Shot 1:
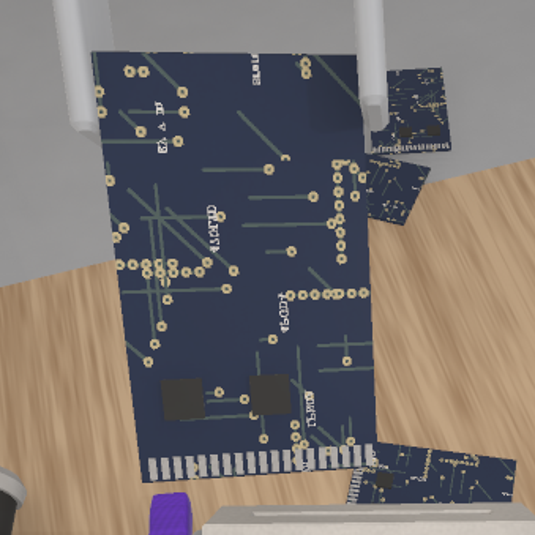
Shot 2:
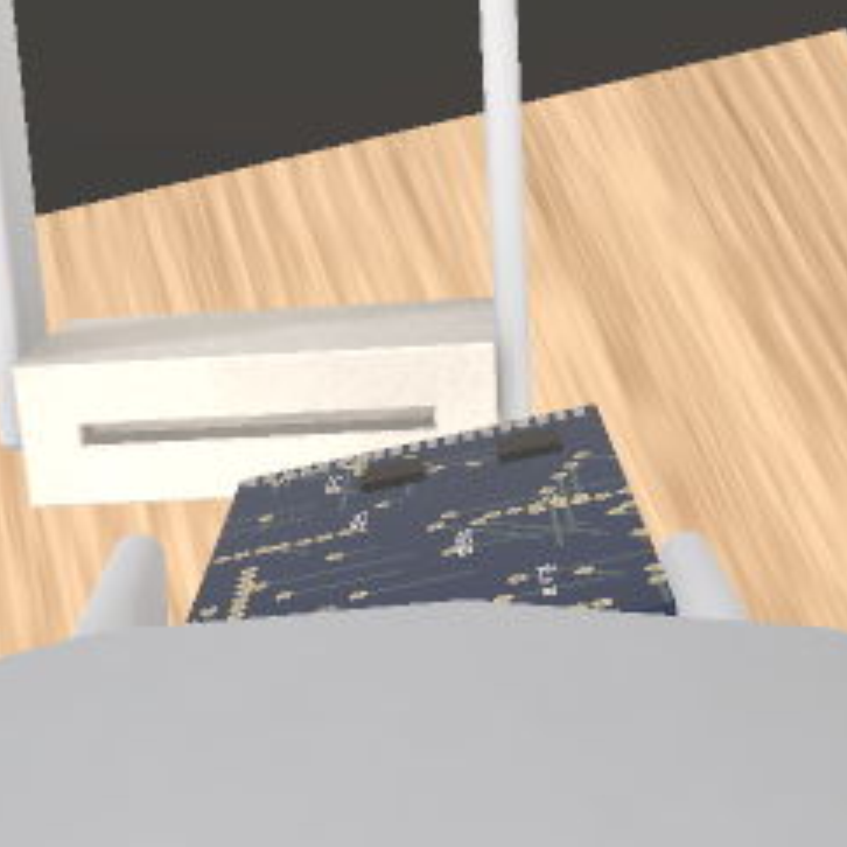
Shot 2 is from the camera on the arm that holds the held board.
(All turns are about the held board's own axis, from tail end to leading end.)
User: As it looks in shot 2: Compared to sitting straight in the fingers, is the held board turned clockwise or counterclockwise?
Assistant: Counterclockwise

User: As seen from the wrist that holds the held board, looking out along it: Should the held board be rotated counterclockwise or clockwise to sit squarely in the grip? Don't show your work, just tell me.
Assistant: Clockwise

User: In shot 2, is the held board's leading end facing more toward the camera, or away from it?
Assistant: Away
